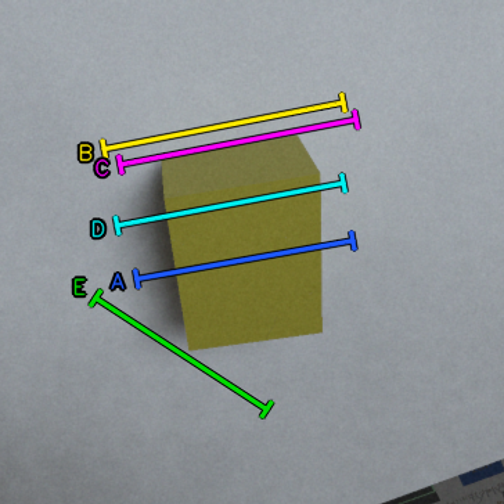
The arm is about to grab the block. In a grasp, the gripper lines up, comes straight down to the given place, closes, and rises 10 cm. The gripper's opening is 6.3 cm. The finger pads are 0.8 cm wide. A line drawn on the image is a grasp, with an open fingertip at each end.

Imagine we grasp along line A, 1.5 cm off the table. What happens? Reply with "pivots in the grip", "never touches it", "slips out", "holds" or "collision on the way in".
holds
